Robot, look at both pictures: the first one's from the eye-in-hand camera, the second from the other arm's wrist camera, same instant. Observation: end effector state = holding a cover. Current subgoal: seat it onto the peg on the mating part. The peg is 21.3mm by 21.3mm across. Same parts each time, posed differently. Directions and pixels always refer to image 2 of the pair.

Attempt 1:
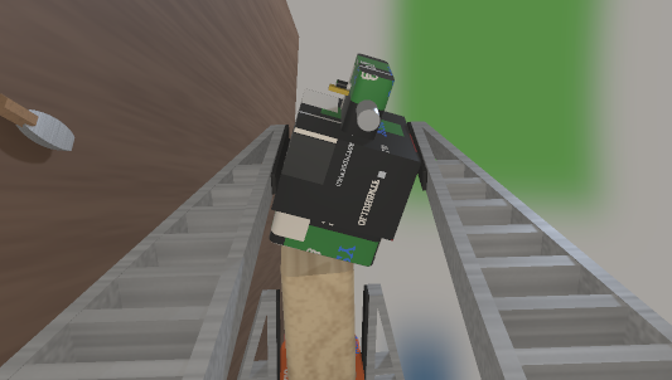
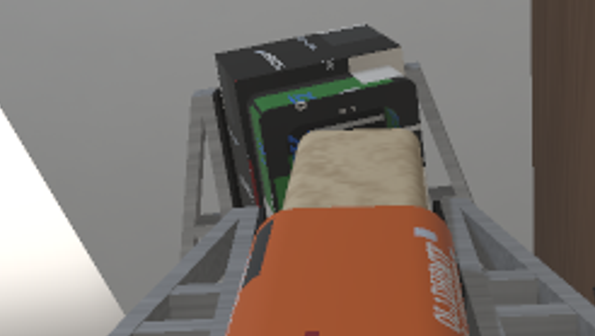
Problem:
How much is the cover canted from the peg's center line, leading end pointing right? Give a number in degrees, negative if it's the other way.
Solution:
+18
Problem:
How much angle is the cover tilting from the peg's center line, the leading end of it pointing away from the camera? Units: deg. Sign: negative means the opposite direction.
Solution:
-1
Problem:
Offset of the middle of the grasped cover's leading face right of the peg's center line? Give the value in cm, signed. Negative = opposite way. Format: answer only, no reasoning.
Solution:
-0.22

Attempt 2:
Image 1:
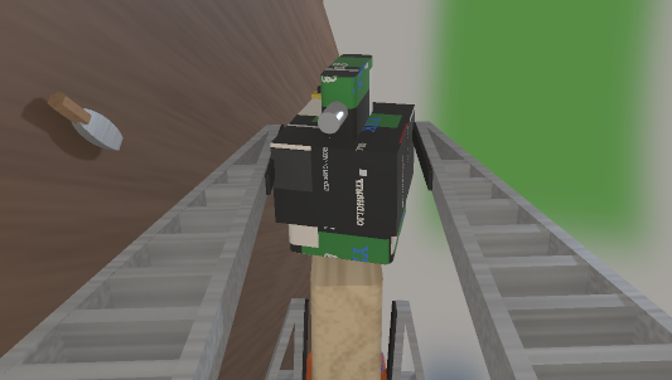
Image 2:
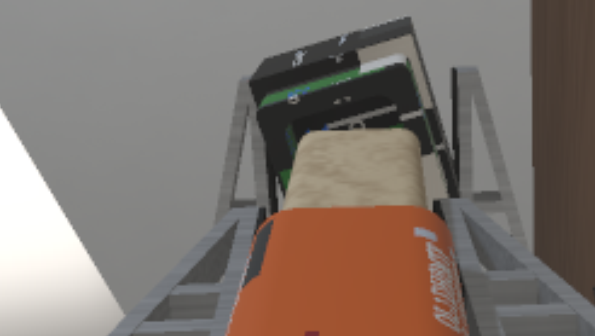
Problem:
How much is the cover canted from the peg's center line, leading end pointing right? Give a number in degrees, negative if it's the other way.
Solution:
-1
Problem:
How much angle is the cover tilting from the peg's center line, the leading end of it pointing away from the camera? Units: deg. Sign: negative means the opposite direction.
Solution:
-2
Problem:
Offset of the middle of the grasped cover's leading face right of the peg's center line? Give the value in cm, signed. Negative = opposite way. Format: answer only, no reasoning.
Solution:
-0.16

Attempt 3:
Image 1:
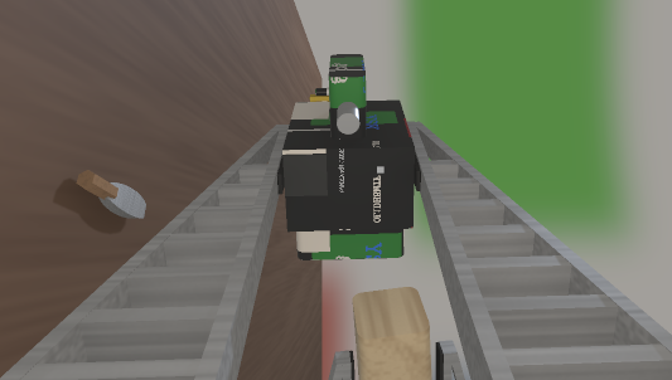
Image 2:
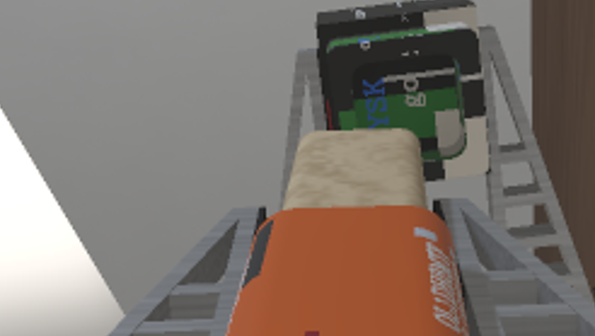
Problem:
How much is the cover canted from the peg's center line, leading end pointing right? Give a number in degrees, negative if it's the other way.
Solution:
+3
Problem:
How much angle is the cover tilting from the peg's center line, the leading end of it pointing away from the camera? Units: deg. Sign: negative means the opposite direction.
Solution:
-4
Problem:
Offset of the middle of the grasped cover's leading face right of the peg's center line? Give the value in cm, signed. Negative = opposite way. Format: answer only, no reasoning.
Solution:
+0.95

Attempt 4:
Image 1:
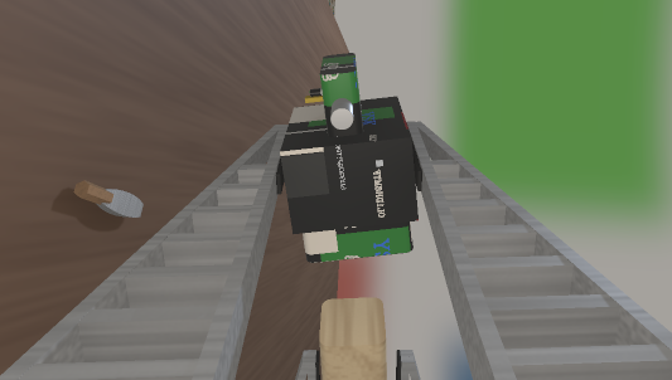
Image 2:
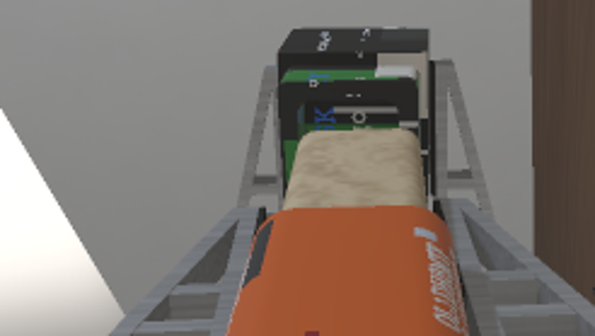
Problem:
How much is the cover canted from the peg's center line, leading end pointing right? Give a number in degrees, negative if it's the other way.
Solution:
-4
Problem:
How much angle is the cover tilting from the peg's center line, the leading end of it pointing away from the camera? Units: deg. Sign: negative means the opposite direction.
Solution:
+2
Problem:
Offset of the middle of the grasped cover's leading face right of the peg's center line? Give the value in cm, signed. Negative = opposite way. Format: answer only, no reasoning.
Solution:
-0.28

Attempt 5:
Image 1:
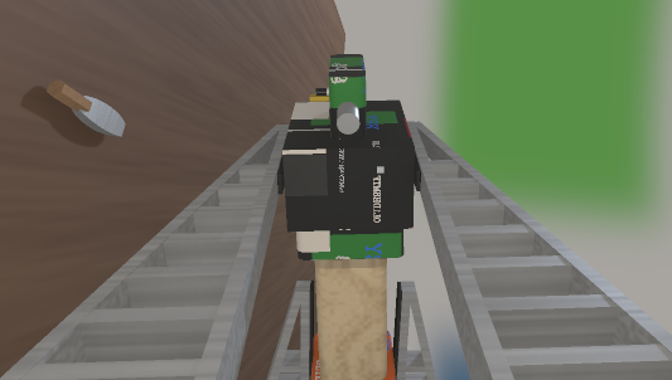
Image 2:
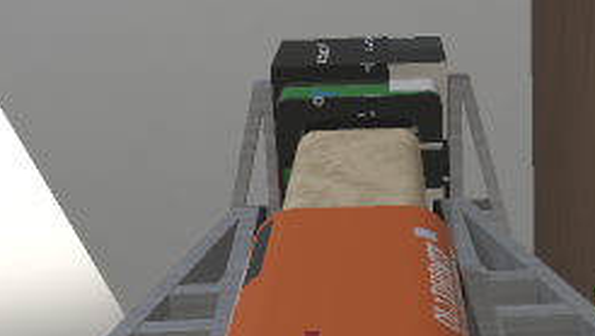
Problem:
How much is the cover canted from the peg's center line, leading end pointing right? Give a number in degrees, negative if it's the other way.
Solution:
0
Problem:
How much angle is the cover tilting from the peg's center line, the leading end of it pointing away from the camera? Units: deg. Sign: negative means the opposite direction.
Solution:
0
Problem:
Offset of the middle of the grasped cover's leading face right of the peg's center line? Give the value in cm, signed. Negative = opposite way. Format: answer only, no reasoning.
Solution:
0.00
